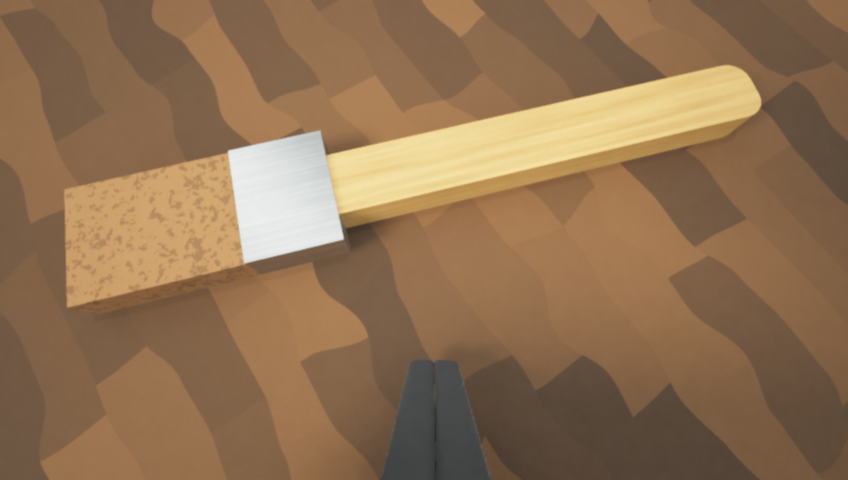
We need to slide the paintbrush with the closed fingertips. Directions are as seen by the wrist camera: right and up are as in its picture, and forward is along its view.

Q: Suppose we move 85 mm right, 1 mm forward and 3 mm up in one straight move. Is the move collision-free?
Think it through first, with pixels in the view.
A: Path of the gripper's tip: [433, 366] to [767, 353]
Height above the table: 8 mm to 8 mm
Nothing is in the way.
Answer: Yes

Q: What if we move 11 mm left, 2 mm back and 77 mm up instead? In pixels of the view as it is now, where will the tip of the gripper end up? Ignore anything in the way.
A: [387, 55]

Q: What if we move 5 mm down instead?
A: [433, 387]
